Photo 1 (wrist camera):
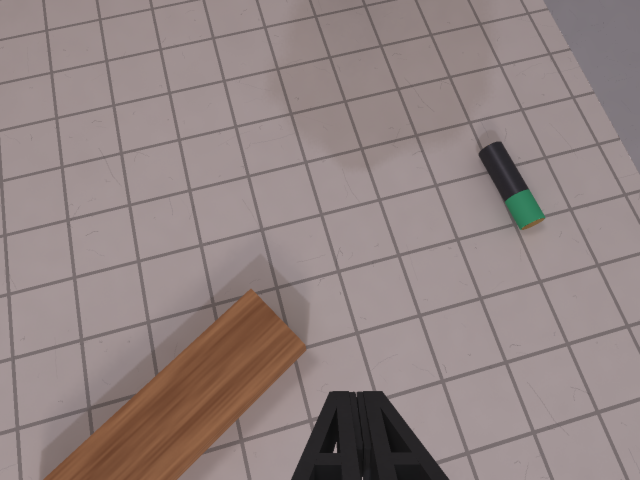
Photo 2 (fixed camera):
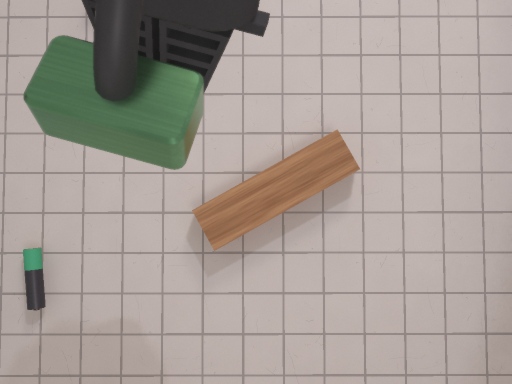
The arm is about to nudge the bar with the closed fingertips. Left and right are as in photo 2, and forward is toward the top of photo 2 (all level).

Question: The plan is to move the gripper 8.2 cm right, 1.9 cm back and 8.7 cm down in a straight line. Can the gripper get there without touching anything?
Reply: Yes.
